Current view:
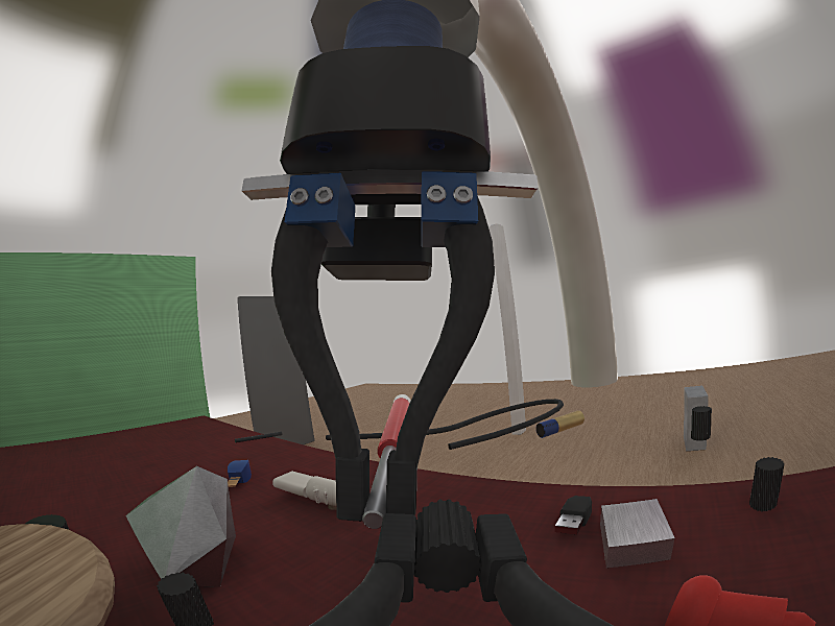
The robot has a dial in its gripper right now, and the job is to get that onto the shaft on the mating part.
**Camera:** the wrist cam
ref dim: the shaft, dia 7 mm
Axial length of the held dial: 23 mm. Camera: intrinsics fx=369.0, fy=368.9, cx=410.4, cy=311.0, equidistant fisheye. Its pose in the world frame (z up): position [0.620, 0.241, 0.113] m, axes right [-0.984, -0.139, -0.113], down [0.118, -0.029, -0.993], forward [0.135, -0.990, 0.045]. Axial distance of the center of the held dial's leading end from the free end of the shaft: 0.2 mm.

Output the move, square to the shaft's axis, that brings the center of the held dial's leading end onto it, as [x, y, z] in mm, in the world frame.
[21.0, 2.3, 2.5]

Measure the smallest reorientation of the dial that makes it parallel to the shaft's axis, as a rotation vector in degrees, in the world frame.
[0, 0, 0]

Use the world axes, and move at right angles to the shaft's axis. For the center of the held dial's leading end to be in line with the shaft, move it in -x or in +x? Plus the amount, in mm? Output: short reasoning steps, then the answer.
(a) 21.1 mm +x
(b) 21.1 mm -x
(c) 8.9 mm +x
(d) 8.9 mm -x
Move right ≈ -21.3 mm, along [-0.98, -0.11, -0.18]
Move away from the camera ≈ 1.2 mm, along [0.18, -0.01, -0.98]
x: -21.3 × -0.98 + 1.2 × 0.18 = 21.1 mm
Answer: a

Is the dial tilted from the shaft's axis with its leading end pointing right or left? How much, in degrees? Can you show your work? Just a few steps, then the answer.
Leading end at (444, 522)
20 mm back along its center line: (447, 561)
If it were straight, that would be at (447, 561)
The difference has a component of 0.6 px left
At about 3.94 px/mm, that's 0.6 / 3.94 = 0.2 mm
Its back end leans asin(0.2 / 20) = 1° that way, so its leading end points right
Answer: 1° right

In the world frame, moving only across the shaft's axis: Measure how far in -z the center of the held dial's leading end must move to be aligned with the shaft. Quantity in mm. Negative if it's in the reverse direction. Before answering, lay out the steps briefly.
Move right ≈ -21.3 mm, along [-0.98, -0.11, -0.18]
Move away from the camera ≈ 1.2 mm, along [0.18, -0.01, -0.98]
z: -21.3 × -0.18 + 1.2 × -0.98 = 2.7 mm
Answer: -2.7

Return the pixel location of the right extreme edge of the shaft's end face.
(383, 521)

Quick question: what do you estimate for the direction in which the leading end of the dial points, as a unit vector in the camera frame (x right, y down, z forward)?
[0.04, 0.02, 1.00]

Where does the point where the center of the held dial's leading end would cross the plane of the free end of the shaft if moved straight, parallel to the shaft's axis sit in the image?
(444, 522)

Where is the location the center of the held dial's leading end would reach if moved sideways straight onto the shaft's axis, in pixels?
(373, 521)
